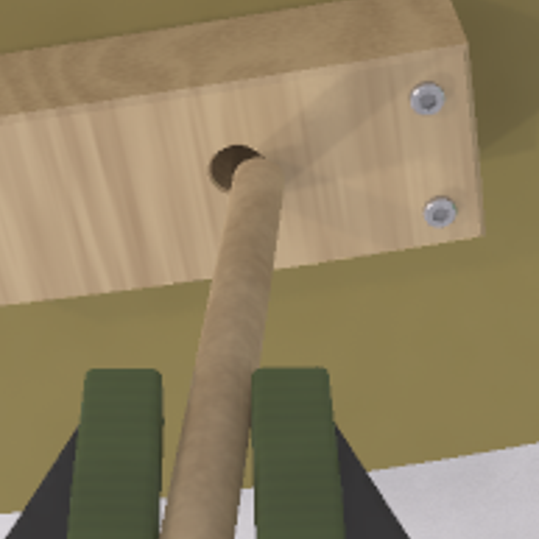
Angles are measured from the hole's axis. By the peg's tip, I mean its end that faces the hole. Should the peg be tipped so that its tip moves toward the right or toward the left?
Its tip should move toward the left.
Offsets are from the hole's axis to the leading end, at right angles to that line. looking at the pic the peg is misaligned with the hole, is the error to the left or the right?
to the right
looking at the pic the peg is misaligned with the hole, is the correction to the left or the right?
to the left
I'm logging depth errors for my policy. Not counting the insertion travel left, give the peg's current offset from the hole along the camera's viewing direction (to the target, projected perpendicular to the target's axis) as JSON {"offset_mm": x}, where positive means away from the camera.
{"offset_mm": 1}
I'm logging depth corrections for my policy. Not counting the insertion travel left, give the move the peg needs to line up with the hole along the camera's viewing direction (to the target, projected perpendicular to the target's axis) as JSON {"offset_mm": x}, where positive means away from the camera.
{"offset_mm": -1}
